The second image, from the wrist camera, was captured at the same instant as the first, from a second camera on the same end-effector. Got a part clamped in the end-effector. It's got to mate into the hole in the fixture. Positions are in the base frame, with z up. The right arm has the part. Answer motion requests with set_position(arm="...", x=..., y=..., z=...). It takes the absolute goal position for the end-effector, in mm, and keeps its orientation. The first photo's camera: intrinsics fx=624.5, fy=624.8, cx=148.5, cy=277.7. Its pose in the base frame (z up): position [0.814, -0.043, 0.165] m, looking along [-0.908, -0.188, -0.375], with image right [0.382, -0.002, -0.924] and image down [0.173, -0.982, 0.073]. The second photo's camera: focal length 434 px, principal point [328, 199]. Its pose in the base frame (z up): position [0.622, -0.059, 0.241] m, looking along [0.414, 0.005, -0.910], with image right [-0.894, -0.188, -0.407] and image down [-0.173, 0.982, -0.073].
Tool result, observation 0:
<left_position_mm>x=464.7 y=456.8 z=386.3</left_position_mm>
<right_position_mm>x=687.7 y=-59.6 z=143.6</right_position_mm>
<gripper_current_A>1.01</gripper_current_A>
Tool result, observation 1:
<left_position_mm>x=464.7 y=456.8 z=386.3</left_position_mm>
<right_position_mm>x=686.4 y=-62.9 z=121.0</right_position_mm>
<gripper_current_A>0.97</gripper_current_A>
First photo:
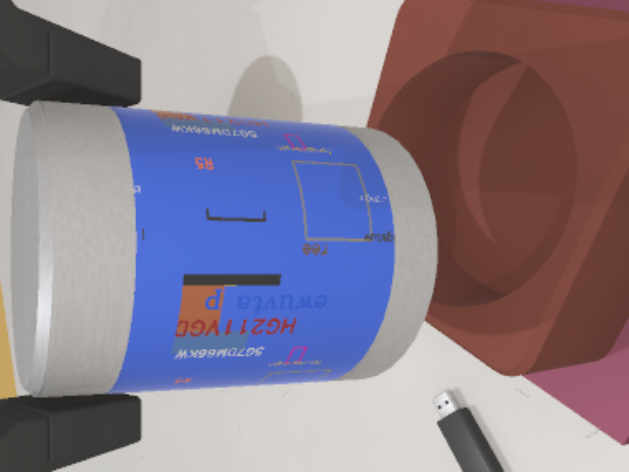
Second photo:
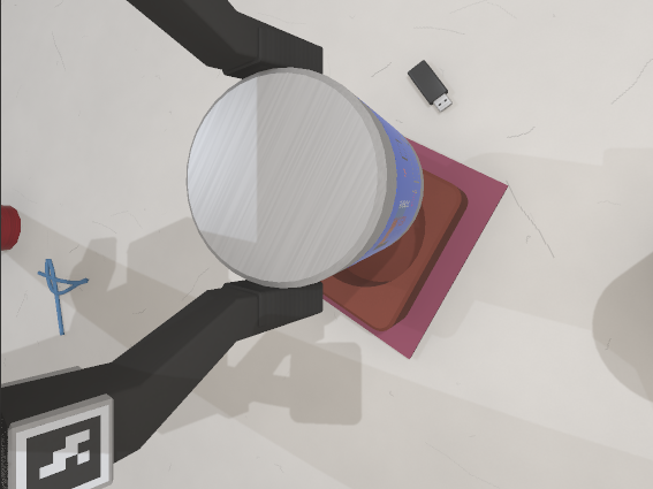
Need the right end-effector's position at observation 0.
x=687.7 y=-59.6 z=143.6
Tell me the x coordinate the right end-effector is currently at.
686.4 mm
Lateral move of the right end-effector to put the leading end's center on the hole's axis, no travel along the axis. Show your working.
Now at x=686.4 y=-62.9 z=121.0
Move by x=2.8 y=17.2 z=0.0
x: 686.4 + 2.8 = 689.2
y: -62.9 + 17.2 = -45.7
z: 121.0 + 0.0 = 121.0
=> set_position(arm="right", x=689.2, y=-45.7, z=121.0)
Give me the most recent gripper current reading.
0.97 A
